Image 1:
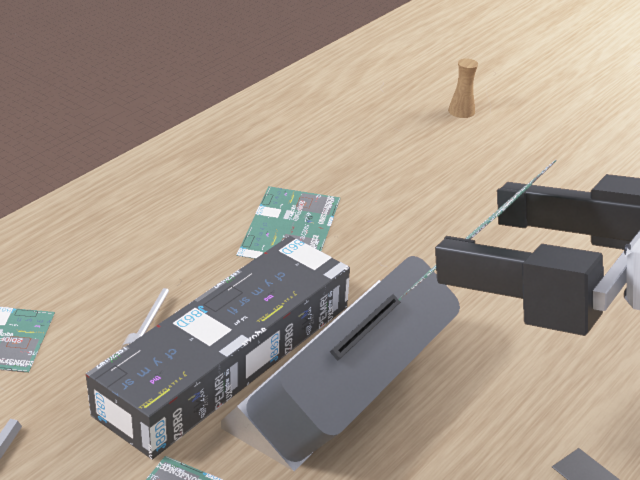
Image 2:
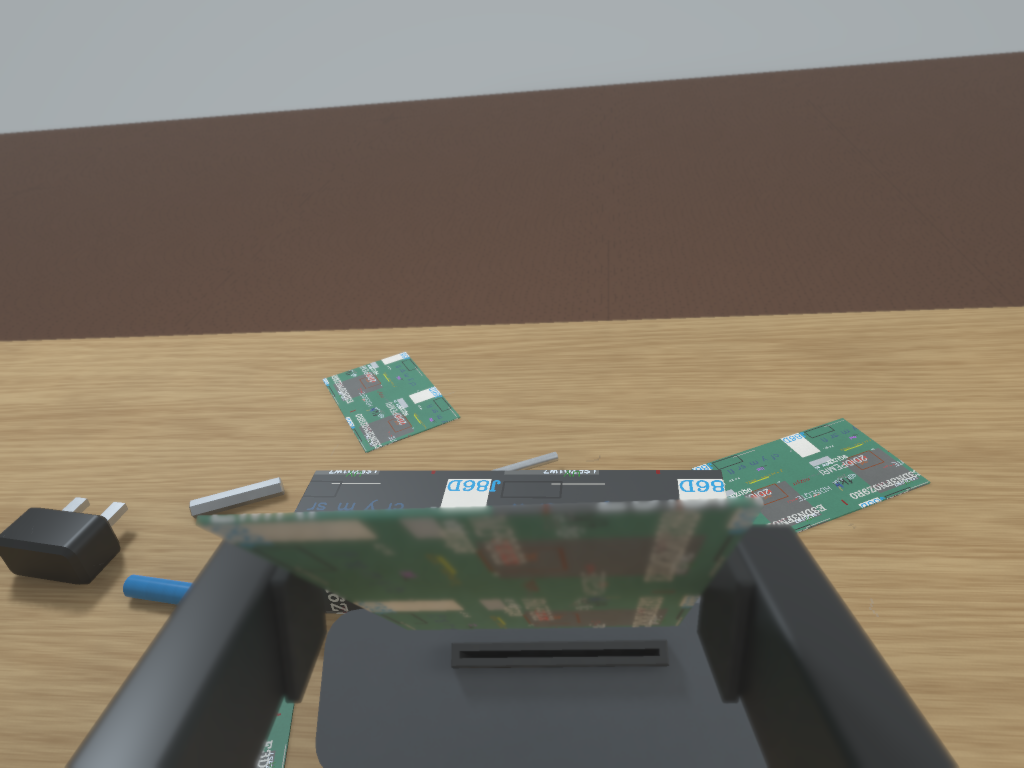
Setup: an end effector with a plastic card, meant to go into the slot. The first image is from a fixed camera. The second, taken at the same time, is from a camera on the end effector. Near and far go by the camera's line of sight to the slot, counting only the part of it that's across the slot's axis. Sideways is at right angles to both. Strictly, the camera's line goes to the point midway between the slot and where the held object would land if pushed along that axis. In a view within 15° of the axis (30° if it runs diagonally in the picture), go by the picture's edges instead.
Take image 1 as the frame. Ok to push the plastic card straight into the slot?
Yes. It's lined up and straight, so guide it straight in.
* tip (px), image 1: (427, 273)
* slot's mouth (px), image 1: (367, 324)
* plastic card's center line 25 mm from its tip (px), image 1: (454, 249)
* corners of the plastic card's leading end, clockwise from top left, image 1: (399, 298), (452, 249), (453, 250), (400, 299)
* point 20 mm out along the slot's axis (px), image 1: (386, 309)
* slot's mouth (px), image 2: (558, 653)
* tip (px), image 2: (540, 625)
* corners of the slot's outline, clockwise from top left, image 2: (461, 650), (657, 648), (658, 656), (460, 658)
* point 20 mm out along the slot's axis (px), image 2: (553, 646)
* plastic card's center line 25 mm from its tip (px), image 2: (529, 607)
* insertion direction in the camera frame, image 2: [0.11, 0.42, 0.90]
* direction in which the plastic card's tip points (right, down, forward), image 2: [0.12, 0.42, 0.90]
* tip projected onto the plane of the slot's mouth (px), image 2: (558, 651)
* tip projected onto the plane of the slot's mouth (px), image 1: (367, 324)
